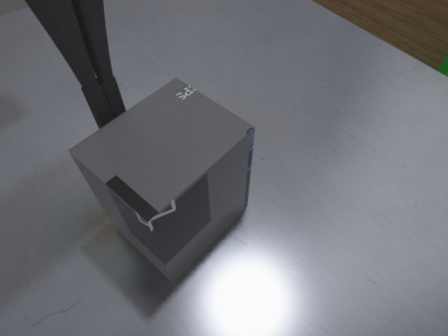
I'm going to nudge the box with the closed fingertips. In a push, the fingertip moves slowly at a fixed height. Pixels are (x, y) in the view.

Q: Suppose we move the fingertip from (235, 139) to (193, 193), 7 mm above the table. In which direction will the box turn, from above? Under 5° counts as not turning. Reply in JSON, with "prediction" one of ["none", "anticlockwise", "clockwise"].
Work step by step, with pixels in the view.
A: In the view, it goes mostly down.
The center of mass is at (174, 183). Projected to the push's height, it's at (180, 210).
The push's line passes through the center of mass.
Pushing down, through the center of mass, slides it with almost no turn.
Answer: {"prediction": "none"}
